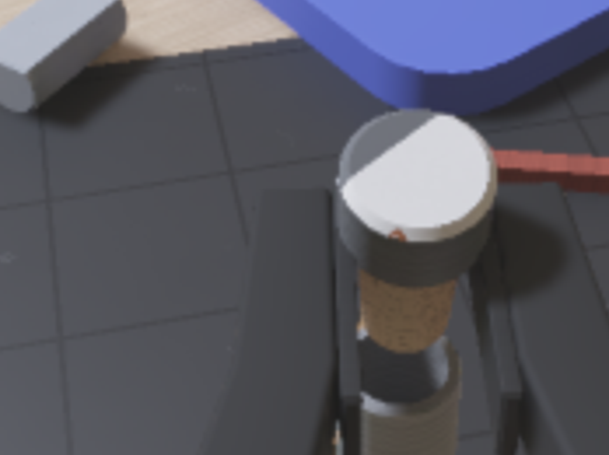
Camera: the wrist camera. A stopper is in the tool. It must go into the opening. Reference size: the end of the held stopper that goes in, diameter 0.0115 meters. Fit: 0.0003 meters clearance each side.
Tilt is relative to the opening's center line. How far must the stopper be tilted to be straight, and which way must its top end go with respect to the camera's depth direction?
13 degrees, top end away from the camera
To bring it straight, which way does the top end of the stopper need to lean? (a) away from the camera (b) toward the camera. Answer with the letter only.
a
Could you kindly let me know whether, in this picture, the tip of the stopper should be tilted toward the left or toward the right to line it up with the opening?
The tip should be tilted toward the right.
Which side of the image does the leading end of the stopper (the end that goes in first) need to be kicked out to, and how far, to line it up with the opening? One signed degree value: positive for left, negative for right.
-2°
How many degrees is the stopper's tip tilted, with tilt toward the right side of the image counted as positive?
-2°
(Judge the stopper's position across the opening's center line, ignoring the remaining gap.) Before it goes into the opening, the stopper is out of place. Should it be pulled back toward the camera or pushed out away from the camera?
Pulled back
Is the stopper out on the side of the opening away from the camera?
Yes
